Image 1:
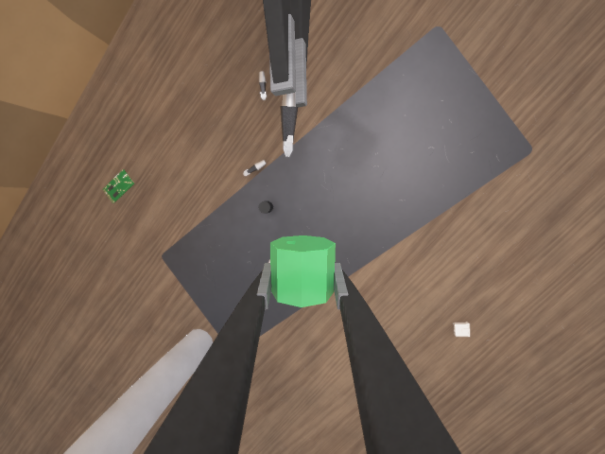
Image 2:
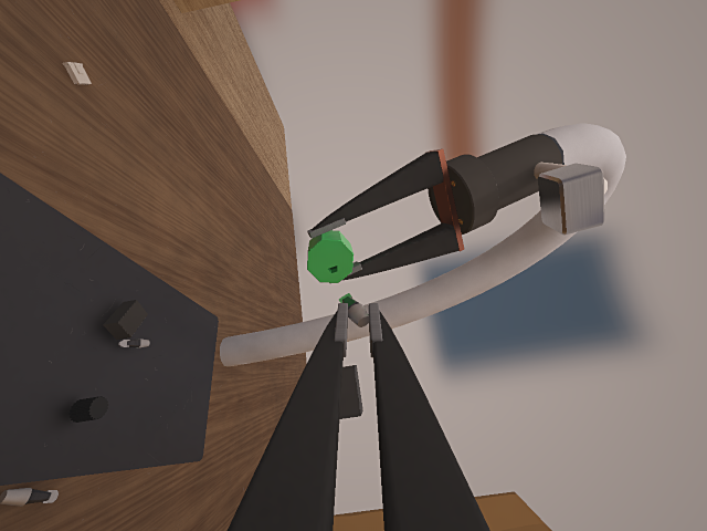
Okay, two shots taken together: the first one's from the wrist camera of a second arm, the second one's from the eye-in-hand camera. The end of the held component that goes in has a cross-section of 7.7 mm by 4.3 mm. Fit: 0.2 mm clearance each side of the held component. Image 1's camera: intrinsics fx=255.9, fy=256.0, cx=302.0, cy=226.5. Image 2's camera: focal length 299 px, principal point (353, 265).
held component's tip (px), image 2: (343, 297)
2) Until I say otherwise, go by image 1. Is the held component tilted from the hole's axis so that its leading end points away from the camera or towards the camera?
away
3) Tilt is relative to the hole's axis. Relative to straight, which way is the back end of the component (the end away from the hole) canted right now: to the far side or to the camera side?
Camera side
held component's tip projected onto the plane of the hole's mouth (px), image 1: (287, 244)
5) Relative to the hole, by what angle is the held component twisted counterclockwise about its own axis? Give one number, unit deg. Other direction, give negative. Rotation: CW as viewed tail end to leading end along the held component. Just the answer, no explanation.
10.3
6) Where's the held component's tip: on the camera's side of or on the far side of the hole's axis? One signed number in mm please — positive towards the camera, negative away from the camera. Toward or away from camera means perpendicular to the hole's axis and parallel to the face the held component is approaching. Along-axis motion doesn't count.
4.4
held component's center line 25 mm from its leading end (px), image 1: (289, 103)
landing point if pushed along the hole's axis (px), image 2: (339, 269)
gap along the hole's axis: 47.9 mm
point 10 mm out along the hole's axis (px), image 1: (291, 225)
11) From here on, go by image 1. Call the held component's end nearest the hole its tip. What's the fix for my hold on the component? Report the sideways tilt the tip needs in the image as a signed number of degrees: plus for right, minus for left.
2.3°
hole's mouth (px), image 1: (291, 242)
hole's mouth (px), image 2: (333, 269)
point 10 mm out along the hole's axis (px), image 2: (333, 274)
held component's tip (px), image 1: (287, 156)
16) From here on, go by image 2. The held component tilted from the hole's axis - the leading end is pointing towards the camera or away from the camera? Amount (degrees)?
away, 6.1°
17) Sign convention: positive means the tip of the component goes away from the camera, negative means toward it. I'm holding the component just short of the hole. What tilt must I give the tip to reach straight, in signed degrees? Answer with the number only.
-6.1
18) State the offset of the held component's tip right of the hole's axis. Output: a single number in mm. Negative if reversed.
4.8
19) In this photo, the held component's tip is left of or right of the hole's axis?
right
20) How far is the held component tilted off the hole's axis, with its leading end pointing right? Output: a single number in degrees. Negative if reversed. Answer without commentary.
-11.9
